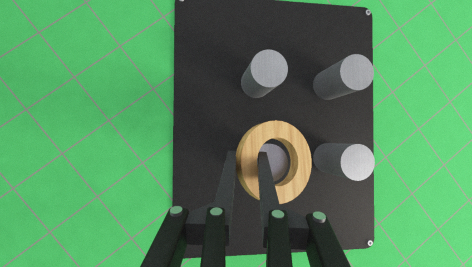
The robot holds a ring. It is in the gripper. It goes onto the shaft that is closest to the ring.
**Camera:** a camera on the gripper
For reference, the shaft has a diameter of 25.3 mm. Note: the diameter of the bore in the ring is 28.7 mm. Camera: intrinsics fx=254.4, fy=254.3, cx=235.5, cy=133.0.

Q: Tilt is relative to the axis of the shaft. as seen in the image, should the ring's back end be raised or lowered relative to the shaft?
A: it should be lowered.
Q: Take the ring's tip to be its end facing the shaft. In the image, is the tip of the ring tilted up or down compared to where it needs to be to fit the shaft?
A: down
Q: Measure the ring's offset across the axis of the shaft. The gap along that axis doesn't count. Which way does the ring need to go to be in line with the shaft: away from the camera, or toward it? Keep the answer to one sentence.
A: It needs to go away from the camera.
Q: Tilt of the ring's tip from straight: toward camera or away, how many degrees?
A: Toward, 14°
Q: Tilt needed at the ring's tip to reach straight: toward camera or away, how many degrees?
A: Away, 14°
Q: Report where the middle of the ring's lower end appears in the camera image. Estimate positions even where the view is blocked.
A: [271, 161]
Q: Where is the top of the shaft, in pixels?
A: [269, 162]
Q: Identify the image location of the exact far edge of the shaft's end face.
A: [286, 168]
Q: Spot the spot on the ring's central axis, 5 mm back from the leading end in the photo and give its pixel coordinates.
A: [275, 161]
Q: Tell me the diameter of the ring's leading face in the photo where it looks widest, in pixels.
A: 80 px
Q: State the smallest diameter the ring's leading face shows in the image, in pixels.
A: 68 px
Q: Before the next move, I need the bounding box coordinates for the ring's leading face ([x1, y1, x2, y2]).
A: [235, 122, 303, 202]
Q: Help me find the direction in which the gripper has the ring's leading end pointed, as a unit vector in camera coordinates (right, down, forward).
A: [-0.40, 0.09, 0.91]
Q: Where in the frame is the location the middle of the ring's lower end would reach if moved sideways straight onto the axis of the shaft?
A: [273, 164]
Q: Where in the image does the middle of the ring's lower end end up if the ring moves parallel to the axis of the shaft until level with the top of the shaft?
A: [267, 160]
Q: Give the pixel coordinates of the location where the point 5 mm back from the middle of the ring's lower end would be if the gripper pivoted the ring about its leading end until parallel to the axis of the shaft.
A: [273, 162]
